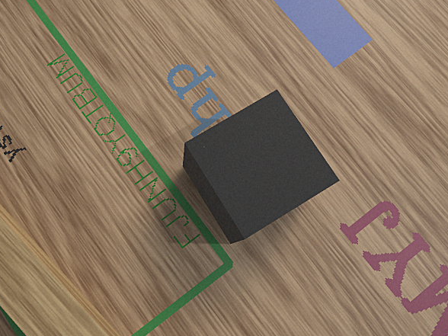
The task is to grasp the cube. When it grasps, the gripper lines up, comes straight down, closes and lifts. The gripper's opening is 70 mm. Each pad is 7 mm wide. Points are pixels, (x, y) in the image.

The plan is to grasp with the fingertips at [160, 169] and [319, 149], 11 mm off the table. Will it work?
Yes.
